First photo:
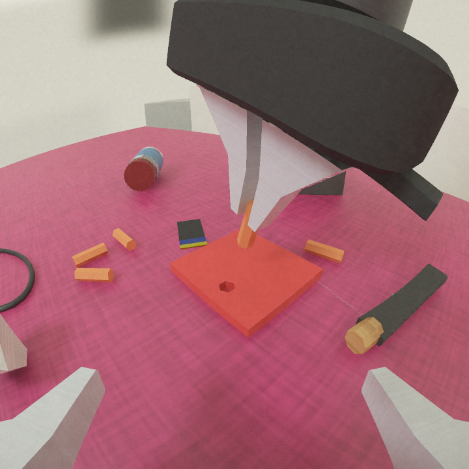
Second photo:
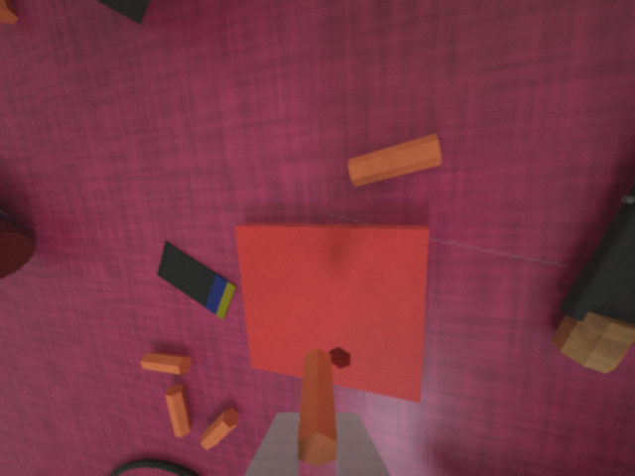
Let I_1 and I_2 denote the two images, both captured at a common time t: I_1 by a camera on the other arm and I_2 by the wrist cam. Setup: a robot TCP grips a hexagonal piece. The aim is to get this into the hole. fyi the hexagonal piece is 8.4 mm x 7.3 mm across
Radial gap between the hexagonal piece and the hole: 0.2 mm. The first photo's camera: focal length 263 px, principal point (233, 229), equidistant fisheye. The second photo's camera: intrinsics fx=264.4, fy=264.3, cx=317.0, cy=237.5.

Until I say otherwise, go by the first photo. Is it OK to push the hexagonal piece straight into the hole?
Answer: Not yet. Tilt the hexagonal piece's rear end 12° left and 14° away from the camera, pivoting on its tip. Twist it 3° counterclockwise, as seen from its rear end. Move the hexagonal piece 9.3 mm left and 9.7 mm towards the camera. Then guide it straight in.
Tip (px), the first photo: (244, 242)
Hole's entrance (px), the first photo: (227, 286)
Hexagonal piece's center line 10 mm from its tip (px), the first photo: (249, 228)
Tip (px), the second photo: (317, 361)
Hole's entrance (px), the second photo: (339, 358)
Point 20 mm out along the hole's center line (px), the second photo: (323, 403)
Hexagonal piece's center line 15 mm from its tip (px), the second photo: (317, 407)
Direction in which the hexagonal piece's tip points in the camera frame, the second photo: [0.00, -0.23, 0.97]
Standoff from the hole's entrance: 19.8 mm
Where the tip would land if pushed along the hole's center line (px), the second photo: (335, 323)
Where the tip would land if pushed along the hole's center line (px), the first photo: (244, 273)
